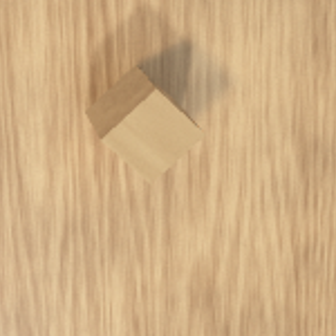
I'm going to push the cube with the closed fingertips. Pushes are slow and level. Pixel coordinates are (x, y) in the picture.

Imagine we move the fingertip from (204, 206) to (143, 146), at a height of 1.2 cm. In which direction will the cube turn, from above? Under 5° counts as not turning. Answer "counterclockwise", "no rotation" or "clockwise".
clockwise
